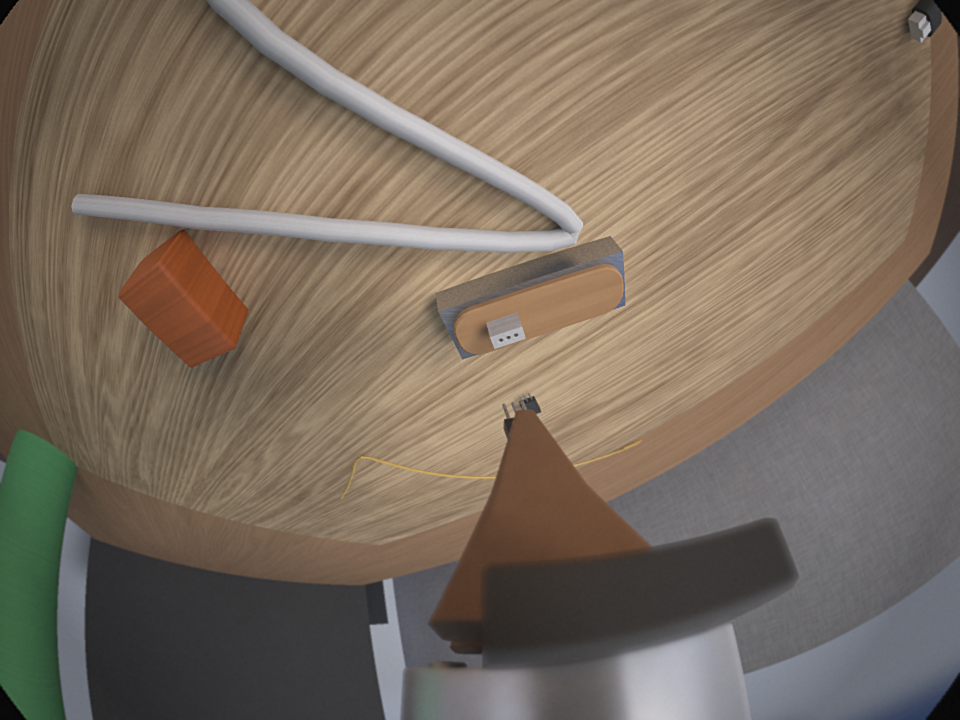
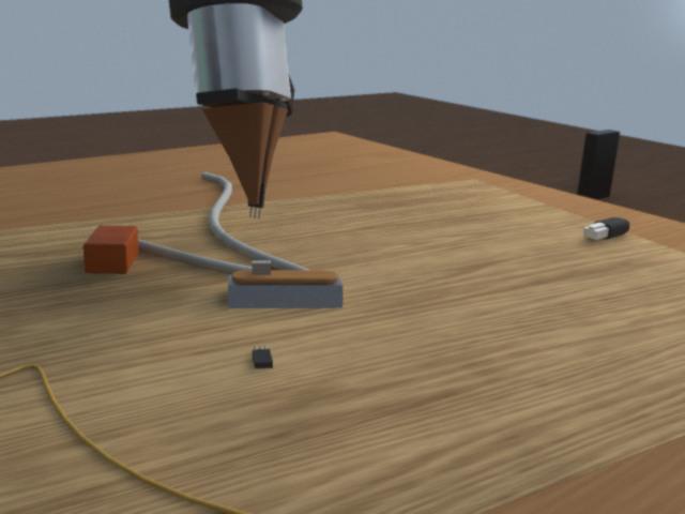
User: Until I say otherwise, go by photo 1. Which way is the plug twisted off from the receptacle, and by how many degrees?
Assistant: Clockwise, 18°
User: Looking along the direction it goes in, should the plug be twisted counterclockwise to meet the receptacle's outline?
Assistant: Yes.
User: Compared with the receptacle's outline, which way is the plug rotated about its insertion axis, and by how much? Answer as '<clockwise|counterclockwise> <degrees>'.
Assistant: clockwise 18
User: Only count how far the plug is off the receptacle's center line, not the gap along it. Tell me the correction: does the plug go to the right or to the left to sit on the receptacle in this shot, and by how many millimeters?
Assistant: To the right, 4 millimeters
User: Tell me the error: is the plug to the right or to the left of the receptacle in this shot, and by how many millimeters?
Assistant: To the left, 4 millimeters
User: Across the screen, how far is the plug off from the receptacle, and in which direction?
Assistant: 4 mm to the left
